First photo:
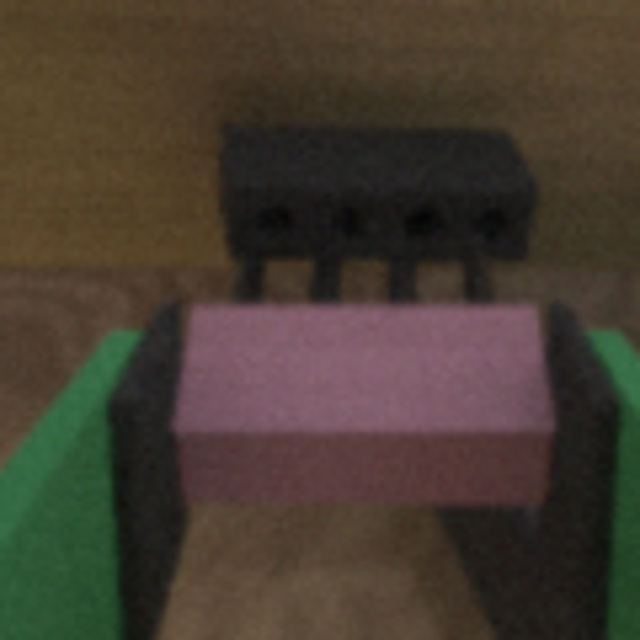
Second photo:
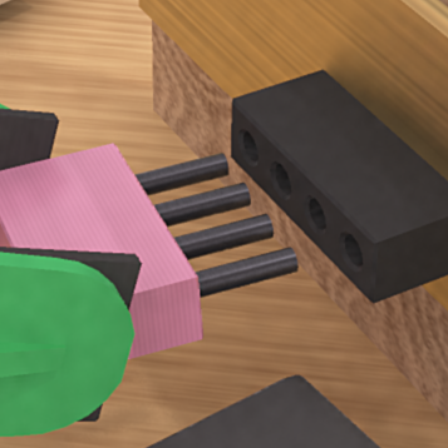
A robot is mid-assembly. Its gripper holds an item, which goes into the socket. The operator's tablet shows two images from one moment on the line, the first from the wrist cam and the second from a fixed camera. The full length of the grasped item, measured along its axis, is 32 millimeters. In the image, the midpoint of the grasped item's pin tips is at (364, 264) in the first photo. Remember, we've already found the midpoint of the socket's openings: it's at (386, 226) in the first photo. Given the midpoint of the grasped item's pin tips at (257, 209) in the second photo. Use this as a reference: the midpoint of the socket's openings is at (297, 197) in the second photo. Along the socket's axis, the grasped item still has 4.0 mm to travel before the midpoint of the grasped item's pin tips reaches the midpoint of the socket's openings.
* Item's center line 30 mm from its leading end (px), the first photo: (364, 455)
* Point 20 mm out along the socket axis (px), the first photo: (425, 332)
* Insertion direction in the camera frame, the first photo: [-0.17, -0.58, 0.80]
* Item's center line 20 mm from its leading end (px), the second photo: (106, 248)
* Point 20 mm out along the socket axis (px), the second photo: (156, 247)
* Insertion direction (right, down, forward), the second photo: [0.89, -0.29, 0.36]
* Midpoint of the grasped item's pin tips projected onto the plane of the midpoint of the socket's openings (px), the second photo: (284, 200)
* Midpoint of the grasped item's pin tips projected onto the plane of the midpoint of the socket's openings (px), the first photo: (357, 245)

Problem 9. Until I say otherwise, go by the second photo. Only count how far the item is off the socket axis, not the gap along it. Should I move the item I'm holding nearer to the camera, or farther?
I should move it nearer.

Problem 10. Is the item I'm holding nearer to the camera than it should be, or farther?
It's farther than it should be.

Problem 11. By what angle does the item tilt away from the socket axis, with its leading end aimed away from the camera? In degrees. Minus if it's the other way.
-9

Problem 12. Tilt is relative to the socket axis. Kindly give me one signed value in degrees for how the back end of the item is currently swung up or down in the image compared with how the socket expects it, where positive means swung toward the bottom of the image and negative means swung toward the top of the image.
-5°

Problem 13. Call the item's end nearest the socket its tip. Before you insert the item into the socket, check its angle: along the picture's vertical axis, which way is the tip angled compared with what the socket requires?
Down

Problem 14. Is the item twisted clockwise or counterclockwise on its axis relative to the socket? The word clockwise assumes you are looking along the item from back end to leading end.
Counterclockwise

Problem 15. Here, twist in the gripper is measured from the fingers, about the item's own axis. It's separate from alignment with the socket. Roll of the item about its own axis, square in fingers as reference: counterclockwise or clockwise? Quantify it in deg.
0 degrees

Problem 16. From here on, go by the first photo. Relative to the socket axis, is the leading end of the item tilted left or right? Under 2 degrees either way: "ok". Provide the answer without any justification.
Right

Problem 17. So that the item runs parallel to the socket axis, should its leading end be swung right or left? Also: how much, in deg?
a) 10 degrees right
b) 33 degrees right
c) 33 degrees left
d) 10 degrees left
d

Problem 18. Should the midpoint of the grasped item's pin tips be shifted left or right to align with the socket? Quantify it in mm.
Right, 3.6 mm

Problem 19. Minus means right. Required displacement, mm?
-3.6 mm

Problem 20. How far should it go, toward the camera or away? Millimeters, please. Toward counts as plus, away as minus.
+1.1 mm

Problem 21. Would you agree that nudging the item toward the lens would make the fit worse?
No
